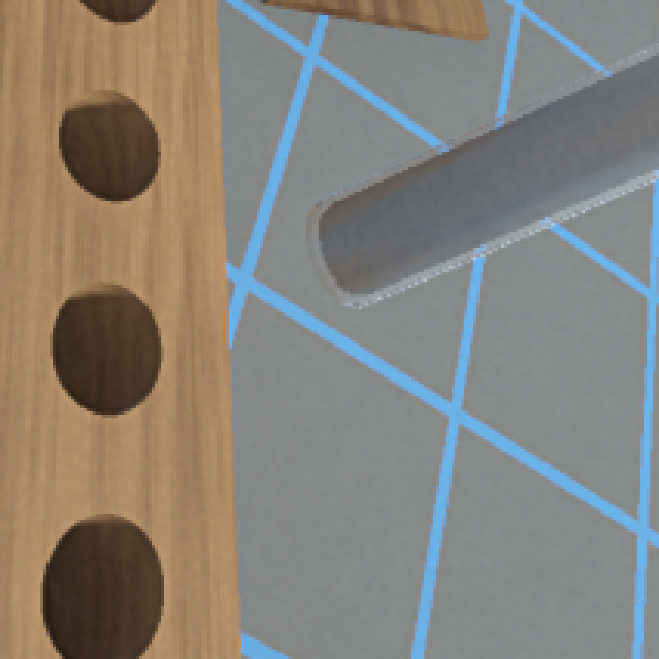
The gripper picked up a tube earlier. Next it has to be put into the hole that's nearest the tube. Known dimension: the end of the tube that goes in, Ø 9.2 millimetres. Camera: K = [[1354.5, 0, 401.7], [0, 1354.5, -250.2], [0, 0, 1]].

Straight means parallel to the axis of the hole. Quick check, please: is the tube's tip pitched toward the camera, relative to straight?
Yes
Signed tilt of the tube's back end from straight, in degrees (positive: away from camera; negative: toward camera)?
+21°
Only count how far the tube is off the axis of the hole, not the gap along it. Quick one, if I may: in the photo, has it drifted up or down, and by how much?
Down, 2 mm
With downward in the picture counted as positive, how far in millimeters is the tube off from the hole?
+2 mm
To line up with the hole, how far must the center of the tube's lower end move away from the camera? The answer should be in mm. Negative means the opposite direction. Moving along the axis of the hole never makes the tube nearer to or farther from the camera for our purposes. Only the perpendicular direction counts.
0
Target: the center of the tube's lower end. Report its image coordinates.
(333, 256)
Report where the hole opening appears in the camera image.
(107, 347)
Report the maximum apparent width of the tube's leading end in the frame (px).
103 px
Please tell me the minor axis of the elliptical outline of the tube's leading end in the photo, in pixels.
44 px
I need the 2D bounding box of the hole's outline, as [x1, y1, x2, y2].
[51, 282, 161, 415]
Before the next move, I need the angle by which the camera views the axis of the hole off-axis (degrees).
34 deg
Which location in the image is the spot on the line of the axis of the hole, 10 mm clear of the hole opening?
(163, 318)
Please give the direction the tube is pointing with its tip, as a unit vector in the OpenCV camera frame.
[-0.85, 0.47, 0.25]
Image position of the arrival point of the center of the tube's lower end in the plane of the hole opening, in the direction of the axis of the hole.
(116, 367)
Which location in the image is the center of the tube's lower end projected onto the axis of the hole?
(323, 233)
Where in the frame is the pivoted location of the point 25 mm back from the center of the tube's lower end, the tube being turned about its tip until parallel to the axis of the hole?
(542, 149)
